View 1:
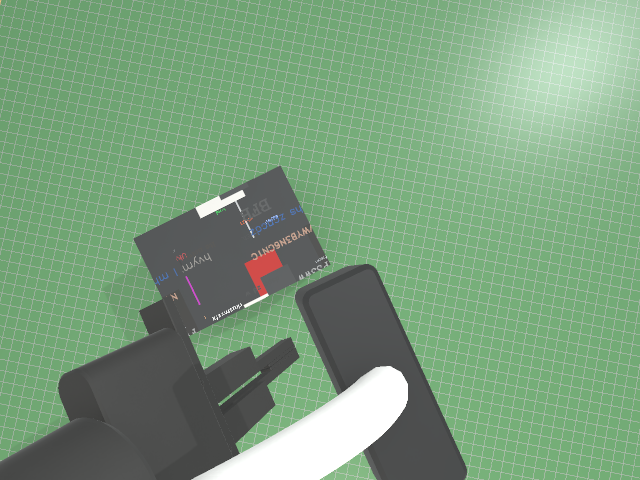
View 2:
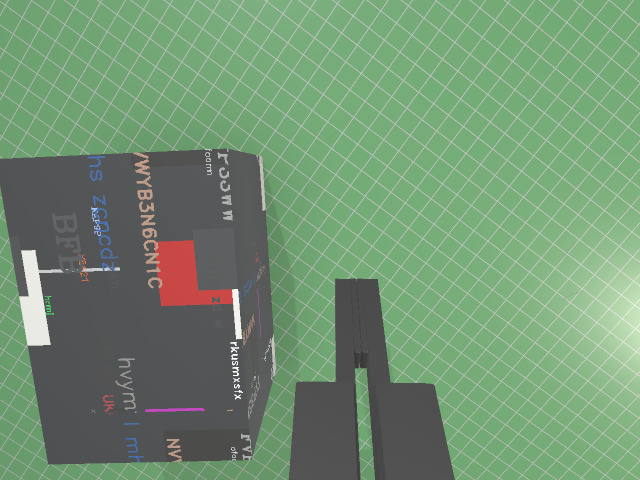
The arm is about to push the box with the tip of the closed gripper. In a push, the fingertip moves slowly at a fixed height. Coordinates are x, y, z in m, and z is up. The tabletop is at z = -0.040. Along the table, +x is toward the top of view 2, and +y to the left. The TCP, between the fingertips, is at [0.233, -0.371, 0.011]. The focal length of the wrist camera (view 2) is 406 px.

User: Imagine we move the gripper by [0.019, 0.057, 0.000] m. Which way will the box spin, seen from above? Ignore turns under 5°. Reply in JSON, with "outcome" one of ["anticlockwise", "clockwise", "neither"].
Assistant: {"outcome": "anticlockwise"}

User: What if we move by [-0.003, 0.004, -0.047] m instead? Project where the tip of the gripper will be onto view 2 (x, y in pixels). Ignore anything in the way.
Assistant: [341, 264]

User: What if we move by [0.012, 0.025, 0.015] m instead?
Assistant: [282, 264]

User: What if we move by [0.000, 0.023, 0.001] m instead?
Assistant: [292, 286]

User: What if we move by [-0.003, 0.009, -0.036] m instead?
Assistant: [331, 270]

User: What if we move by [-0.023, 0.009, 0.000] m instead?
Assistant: [330, 344]

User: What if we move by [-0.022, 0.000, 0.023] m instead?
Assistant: [360, 372]

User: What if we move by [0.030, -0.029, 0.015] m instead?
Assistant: [453, 209]
